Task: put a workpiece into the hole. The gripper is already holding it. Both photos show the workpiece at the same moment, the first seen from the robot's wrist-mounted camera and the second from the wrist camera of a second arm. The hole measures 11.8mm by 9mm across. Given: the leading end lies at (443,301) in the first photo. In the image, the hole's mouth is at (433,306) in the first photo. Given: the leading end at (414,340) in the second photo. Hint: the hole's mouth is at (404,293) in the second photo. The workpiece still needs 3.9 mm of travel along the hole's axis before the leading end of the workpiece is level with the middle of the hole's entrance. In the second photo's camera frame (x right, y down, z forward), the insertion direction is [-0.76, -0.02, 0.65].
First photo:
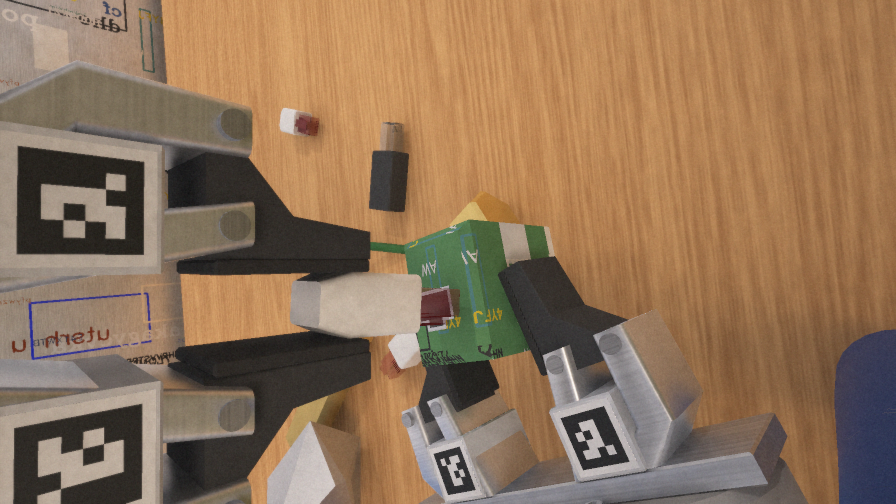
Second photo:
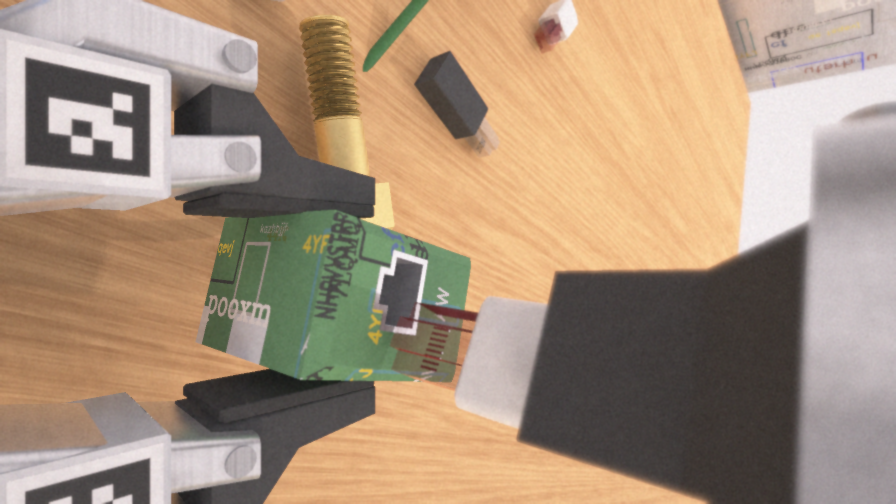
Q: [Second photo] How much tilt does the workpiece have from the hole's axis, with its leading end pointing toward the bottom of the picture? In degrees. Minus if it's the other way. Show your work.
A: Leading end at (414,340)
20 mm back along its center line: (518,365)
If it were straight, that would be at (515,360)
The difference has a component of 4.6 px toward the bottom of the picture
At about 7.22 px/mm, that's 4.6 / 7.22 = 0.6 mm
Its back end leans asin(0.6 / 20) = 2° that way, so its leading end points toward the top of the picture
Final answer: -2

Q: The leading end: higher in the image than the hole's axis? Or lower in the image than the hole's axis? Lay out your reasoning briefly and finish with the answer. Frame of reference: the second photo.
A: Leading end at (414,340), hole at (404,293)
Gap along the axis ≈ 3.9 mm
Pushed straight in, it lands at (398,337)
Its miss has a component of 44.2 px toward the bottom of the picture
Scale that way ≈ 5.77 px/mm
Offset = 44.2 / 5.77 = 7.7 mm
Final answer: Lower

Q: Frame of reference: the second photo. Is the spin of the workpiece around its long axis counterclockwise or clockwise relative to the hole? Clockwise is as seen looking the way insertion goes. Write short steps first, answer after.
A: Across its leading end, its midline runs from (402,374) to (425,308)
Matched to the hole, that would run from (407,375) to (420,306)
So it's rolled about 13° clockwise
Final answer: Clockwise

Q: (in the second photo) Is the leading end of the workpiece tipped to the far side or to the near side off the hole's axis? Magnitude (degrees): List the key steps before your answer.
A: Leading end at (414,340)
20 mm back along its center line: (518,365)
If it were straight, that would be at (515,360)
The difference has a component of 3.7 px to the far side
At about 3.71 px/mm, that's 3.7 / 3.71 = 1.0 mm
Its back end leans asin(1.0 / 20) = 3° that way, so its leading end points to the near side
Final answer: Near side, 3 deg

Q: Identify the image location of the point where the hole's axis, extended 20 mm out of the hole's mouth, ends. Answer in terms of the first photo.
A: (374,312)

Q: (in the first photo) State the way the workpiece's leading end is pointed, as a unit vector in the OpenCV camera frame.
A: [0.68, 0.07, 0.73]

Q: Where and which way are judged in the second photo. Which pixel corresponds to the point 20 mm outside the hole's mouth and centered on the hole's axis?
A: (498,303)

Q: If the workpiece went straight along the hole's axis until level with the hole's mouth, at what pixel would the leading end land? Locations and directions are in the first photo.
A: (453,300)
